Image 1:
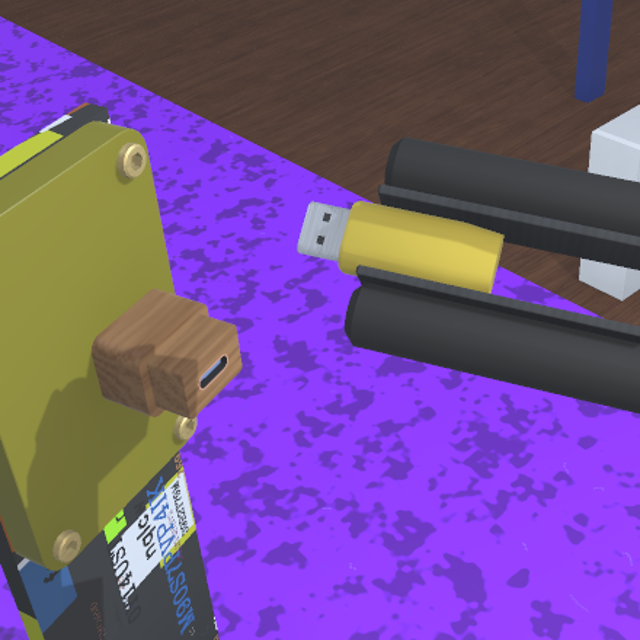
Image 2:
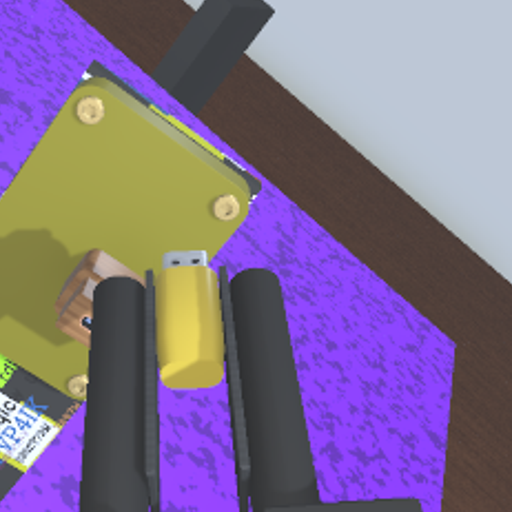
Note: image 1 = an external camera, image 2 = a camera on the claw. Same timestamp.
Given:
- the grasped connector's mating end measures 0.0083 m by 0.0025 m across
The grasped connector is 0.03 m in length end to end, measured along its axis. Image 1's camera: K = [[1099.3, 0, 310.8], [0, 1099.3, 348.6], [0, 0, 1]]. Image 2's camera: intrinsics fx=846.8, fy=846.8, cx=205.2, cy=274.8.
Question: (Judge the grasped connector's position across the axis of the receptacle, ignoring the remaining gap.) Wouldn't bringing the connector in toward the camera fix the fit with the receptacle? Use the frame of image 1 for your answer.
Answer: No

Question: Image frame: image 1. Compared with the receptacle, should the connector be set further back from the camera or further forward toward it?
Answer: Further back

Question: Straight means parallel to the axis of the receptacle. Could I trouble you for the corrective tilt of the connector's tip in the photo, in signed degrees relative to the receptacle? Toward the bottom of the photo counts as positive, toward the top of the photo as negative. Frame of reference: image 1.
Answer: -4°

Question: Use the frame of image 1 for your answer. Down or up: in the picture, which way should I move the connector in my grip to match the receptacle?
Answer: down

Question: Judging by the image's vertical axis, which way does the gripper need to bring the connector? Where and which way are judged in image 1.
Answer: Down

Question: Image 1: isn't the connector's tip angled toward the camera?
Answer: yes
